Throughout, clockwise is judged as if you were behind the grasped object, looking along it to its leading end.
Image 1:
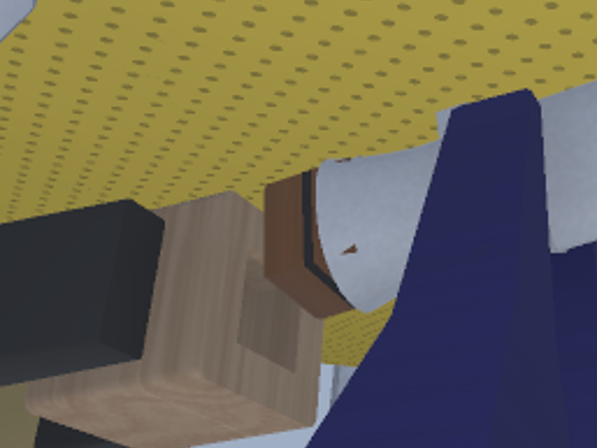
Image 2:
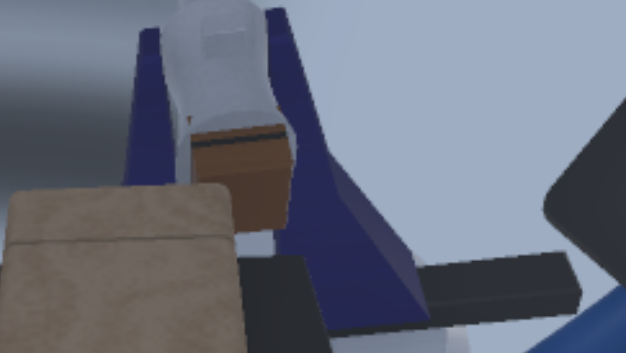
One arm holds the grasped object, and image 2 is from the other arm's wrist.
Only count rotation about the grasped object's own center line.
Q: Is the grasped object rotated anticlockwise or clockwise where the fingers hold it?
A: anticlockwise
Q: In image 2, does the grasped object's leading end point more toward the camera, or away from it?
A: toward
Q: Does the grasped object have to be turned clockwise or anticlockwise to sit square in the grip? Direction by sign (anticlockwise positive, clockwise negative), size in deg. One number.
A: -5
